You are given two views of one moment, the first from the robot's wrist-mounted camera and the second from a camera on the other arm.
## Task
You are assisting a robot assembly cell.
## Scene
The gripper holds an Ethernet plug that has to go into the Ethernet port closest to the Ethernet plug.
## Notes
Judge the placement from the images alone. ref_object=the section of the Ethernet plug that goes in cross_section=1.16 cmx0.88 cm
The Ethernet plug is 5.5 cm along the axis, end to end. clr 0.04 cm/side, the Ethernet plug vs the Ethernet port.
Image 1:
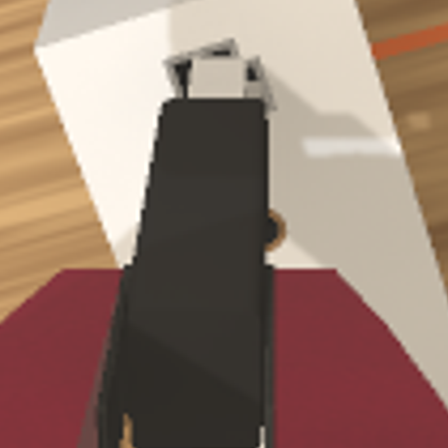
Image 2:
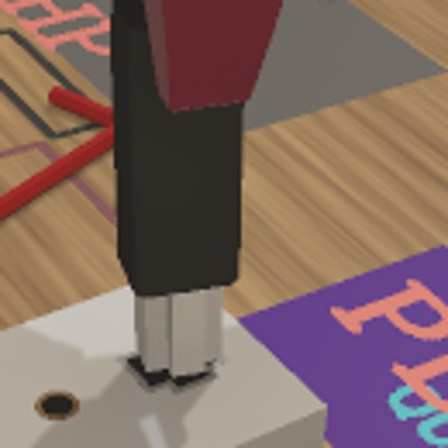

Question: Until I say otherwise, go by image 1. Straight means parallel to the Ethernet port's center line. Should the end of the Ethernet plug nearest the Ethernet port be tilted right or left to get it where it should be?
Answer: left

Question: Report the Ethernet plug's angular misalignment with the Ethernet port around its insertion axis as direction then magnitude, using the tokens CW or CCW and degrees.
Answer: CW 17.2

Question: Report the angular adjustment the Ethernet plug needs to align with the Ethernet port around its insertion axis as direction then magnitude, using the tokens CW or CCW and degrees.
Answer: CCW 17.2
